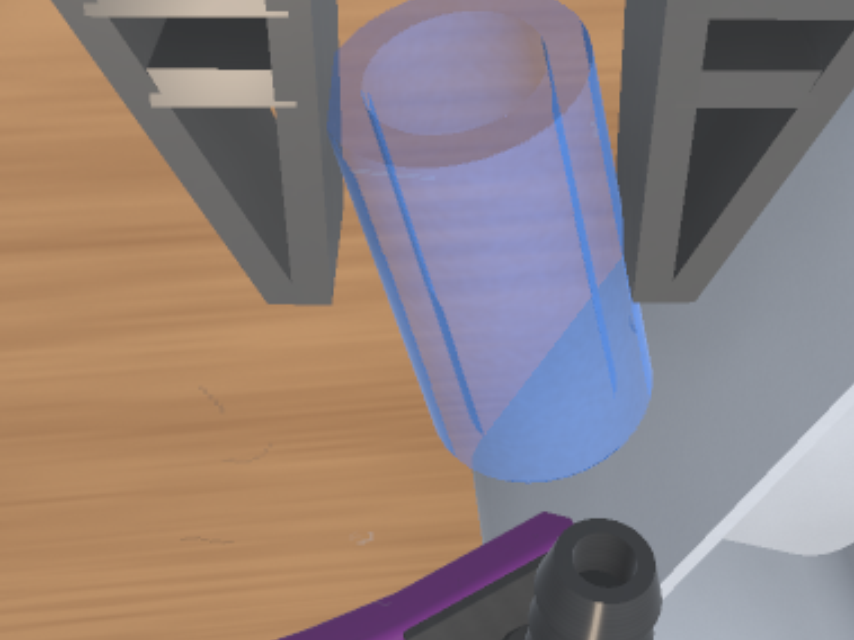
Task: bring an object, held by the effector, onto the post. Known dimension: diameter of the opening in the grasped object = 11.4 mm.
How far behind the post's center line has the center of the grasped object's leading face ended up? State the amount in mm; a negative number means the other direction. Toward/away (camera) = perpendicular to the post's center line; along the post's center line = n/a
-1.8

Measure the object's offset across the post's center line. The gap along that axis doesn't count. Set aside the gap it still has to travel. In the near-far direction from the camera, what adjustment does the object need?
Move it farther from the camera.

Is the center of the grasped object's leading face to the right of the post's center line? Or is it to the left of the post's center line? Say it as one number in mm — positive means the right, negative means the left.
-7.3

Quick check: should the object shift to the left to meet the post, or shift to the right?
It should shift to the right.

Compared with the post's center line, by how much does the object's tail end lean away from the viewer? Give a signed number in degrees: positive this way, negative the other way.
-10

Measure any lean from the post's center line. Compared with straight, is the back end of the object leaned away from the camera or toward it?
Toward the camera

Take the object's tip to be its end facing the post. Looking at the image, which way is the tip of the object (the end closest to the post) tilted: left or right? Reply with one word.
right

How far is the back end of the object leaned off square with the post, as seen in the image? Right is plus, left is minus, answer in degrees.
-14°

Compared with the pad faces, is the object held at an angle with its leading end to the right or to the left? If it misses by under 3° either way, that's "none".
right
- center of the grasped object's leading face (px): (540, 387)
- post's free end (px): (604, 559)
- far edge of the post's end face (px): (610, 519)
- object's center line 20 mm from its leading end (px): (489, 201)
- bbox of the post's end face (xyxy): [553, 518, 655, 603]
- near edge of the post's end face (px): (598, 602)
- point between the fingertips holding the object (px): (481, 251)
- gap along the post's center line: 20.0 mm
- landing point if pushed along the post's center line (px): (515, 558)
